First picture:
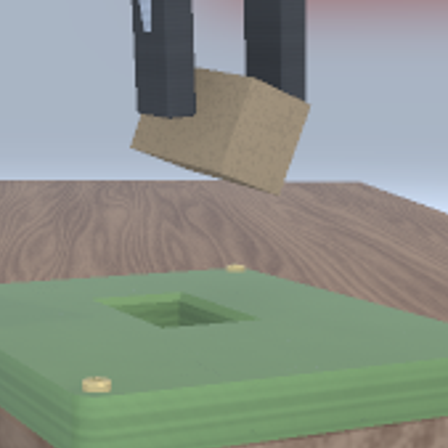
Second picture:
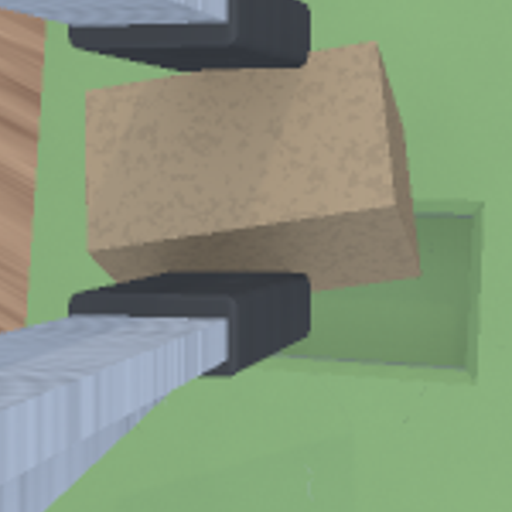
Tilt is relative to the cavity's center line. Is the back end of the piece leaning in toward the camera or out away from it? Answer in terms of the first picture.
away

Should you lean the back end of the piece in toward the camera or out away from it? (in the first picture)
toward

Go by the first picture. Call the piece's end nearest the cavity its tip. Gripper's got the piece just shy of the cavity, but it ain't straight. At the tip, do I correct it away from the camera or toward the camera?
Away

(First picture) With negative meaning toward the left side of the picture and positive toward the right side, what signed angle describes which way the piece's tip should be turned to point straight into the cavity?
+18°

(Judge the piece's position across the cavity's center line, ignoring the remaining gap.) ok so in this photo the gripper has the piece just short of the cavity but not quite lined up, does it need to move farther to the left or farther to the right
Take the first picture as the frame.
farther to the left

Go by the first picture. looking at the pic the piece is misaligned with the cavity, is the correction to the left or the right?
to the left

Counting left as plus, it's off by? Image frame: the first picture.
-7 mm

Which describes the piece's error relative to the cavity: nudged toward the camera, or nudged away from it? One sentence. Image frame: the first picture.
It's nudged away from the camera.
